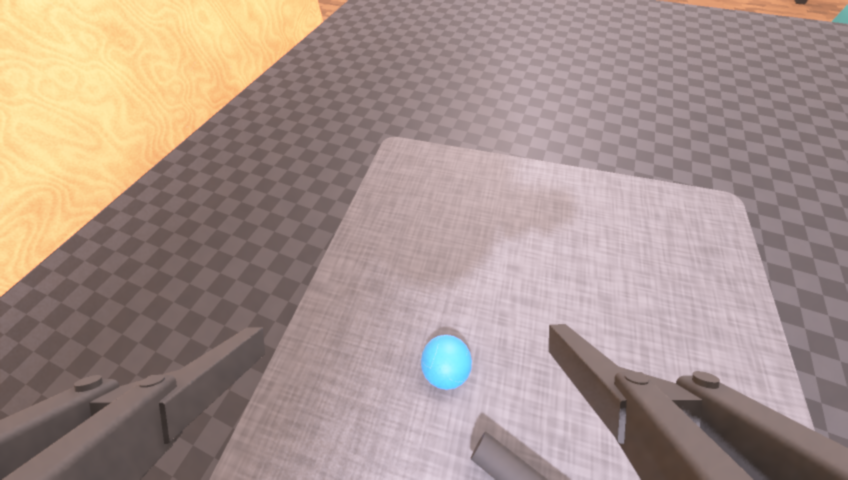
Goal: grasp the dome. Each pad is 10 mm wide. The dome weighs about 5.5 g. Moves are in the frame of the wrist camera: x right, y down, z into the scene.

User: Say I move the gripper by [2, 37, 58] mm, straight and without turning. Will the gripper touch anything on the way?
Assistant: No.

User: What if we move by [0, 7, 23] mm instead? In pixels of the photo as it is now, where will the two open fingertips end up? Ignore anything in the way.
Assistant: [291, 340] and [527, 338]

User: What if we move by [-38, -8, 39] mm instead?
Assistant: [224, 298] and [433, 295]

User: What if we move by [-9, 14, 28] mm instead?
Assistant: [274, 351] and [502, 350]

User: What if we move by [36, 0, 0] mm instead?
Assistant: [366, 341] and [653, 338]

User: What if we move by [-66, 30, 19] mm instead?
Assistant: [125, 400] and [365, 398]

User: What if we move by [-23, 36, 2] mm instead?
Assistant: [204, 440] and [481, 440]

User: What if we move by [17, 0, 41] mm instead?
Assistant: [341, 314] and [551, 312]
